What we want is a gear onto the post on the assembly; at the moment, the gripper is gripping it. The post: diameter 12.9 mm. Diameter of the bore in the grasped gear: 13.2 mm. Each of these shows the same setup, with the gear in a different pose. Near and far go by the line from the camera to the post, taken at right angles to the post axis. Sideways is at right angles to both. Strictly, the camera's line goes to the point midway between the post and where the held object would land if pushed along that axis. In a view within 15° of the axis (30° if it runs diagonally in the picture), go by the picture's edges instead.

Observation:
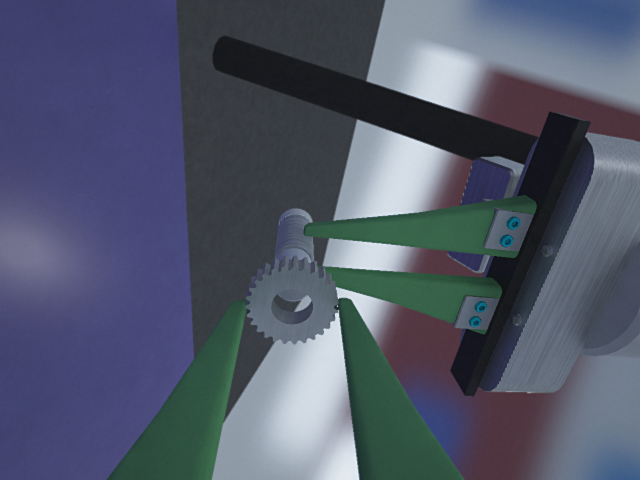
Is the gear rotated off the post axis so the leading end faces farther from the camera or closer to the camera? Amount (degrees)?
0.0°

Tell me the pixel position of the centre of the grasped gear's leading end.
(292,295)

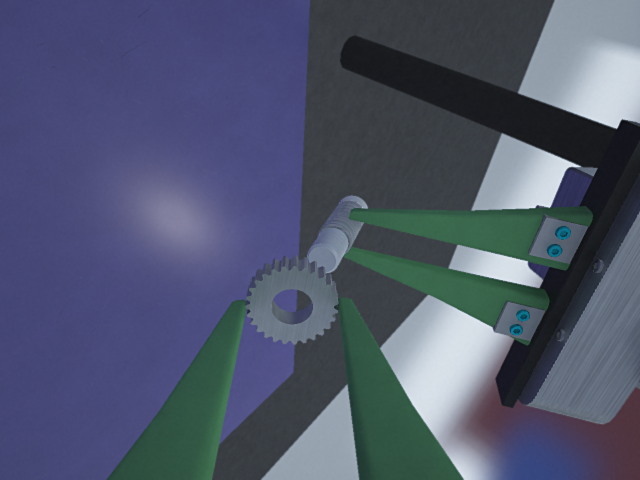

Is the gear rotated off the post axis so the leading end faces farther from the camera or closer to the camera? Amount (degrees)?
Farther, 9.1°

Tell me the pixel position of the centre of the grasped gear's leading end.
(292,295)

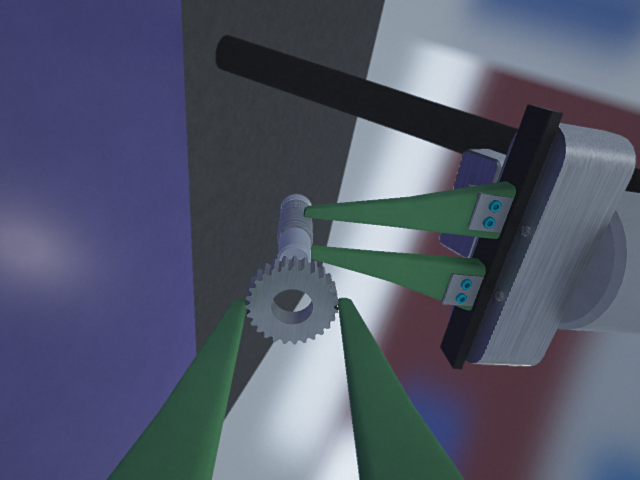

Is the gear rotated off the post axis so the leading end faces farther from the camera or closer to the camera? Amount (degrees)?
Closer, 0.1°

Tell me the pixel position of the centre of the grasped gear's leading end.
(292,295)
